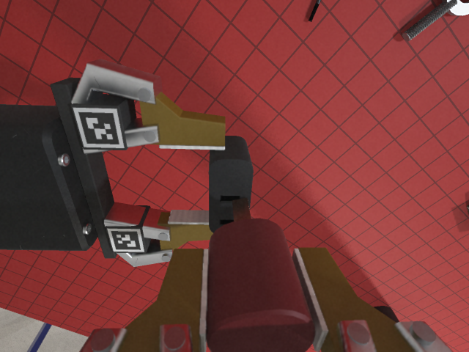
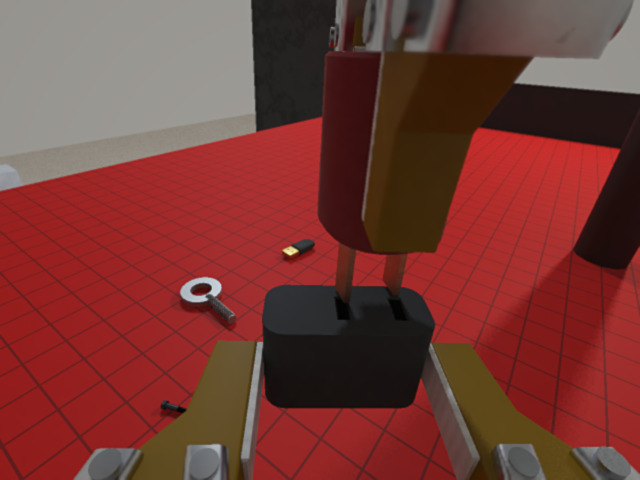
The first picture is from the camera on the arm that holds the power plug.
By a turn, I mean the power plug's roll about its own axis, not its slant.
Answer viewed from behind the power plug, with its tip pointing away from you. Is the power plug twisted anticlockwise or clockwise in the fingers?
Anticlockwise

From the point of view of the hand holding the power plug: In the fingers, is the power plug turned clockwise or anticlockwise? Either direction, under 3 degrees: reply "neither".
Anticlockwise

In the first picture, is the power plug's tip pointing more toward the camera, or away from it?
Away
